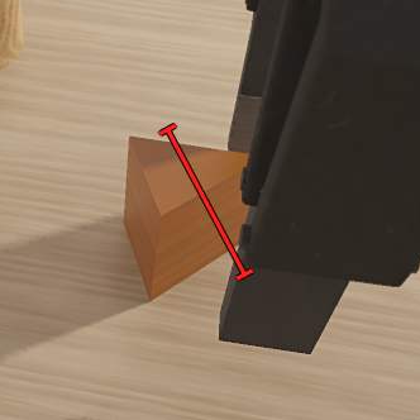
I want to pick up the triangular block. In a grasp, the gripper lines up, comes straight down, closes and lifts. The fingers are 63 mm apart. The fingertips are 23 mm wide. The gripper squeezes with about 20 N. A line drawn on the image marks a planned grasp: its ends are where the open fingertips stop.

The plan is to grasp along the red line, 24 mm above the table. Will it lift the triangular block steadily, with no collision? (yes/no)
yes
